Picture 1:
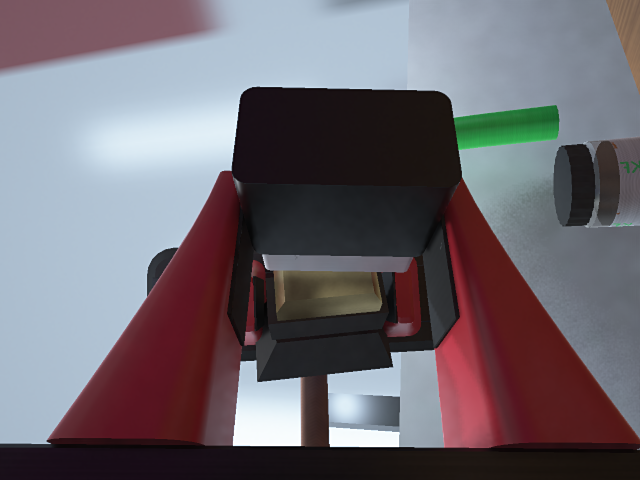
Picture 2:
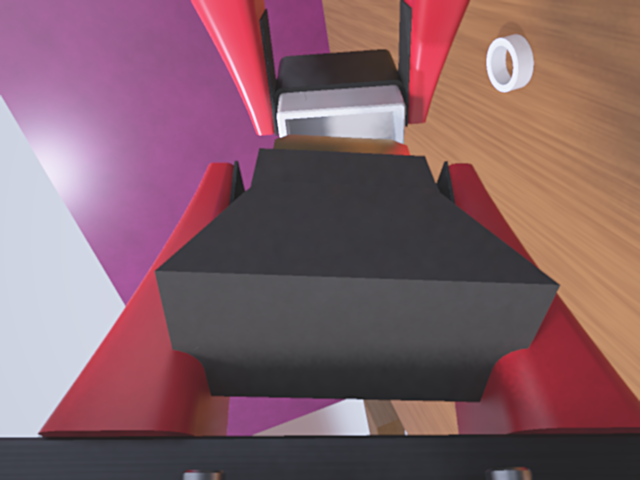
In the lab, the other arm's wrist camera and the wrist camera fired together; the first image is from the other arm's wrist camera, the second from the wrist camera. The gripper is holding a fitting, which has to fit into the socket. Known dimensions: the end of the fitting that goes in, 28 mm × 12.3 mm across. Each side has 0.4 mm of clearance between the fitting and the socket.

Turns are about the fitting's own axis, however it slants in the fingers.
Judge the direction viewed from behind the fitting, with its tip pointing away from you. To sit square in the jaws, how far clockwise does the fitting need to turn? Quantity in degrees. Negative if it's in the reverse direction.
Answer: -3

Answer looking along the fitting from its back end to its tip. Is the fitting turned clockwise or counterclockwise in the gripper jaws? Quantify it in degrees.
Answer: clockwise, 3°

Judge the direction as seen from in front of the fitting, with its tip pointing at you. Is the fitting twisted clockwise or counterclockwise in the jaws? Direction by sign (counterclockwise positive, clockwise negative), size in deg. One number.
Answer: 3

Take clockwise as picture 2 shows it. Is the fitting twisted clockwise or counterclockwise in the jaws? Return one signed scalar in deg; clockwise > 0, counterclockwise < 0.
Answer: 3
